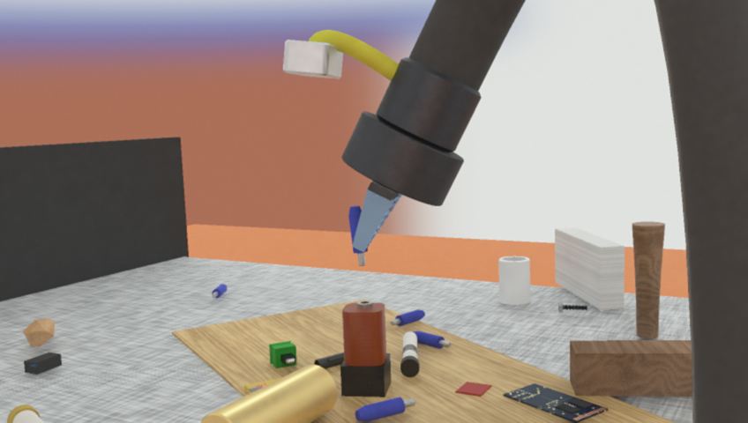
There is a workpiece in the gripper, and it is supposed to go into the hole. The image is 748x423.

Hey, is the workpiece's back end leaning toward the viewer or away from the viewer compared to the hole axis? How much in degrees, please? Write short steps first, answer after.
If it were straight, the workpiece would be seen about 79° from end-on
It's seen about 80° from end-on
Its back end leans 80 - 79 = 1° away from the viewer, so its lower end points toward the viewer
=> Away, 1°

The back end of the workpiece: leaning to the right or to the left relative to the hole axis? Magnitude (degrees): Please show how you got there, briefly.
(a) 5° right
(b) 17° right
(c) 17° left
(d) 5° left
Lower end at x=362, y=265
30 mm back along its center line: x=357, y=227
If it were straight, that would be at x=360, y=227
The difference has a component of 3.4 px to the left
At about 1.3 px/mm, that's 3.4 / 1.3 = 2.6 mm
Its back end leans asin(2.6 / 30) = 5° that way, so its lower end points to the right
=> d
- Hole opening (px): x=364, y=302
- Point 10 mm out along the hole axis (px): x=364, y=289
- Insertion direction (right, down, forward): [0.04, 0.99, 0.13]
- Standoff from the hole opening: 28.8 mm
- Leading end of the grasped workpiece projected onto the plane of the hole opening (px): x=363, y=302
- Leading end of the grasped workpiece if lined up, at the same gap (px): x=363, y=266
